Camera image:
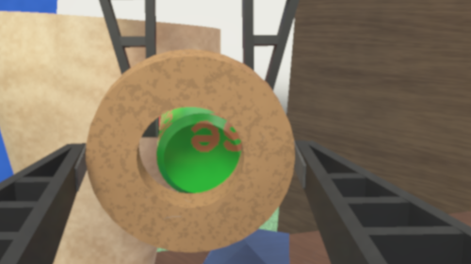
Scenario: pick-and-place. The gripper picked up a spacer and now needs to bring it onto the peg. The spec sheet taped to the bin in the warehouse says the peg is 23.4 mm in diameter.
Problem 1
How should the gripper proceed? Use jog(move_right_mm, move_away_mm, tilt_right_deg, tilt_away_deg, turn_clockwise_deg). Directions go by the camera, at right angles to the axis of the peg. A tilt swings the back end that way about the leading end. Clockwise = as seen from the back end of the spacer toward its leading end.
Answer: jog(2.7, 7.0, 0, 0, 0)
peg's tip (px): (201, 158)
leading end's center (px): (190, 146)
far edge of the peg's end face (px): (202, 193)
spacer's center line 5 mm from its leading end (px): (190, 153)
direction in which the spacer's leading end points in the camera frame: [-0.01, -0.27, 0.96]
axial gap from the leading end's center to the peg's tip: 10 mm
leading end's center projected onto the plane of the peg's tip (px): (190, 133)
